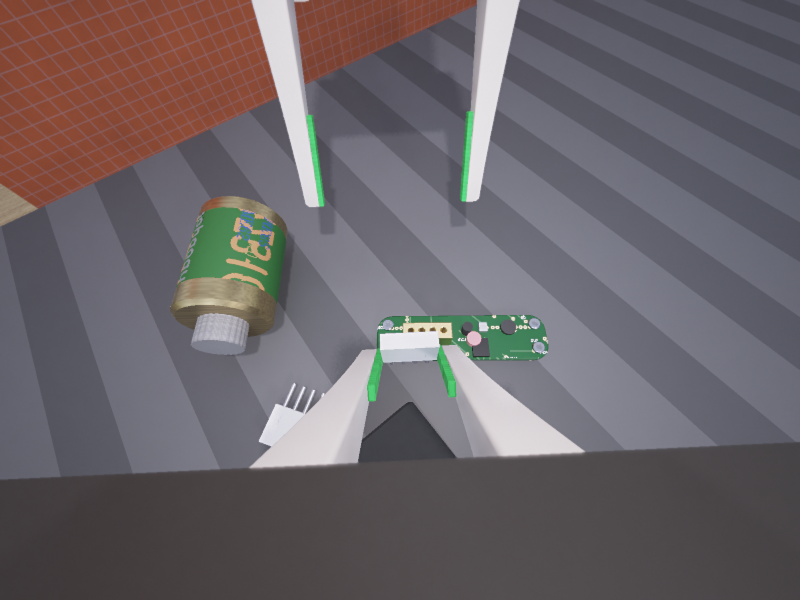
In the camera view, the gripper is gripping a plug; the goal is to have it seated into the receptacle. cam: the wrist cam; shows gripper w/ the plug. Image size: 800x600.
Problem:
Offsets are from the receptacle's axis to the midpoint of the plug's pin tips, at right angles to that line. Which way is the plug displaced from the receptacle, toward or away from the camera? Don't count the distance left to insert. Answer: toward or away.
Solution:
toward

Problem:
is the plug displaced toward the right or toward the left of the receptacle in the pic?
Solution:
toward the left

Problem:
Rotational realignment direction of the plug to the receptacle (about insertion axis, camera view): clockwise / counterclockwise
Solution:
clockwise

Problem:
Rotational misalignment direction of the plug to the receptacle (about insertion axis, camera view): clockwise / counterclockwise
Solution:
counterclockwise
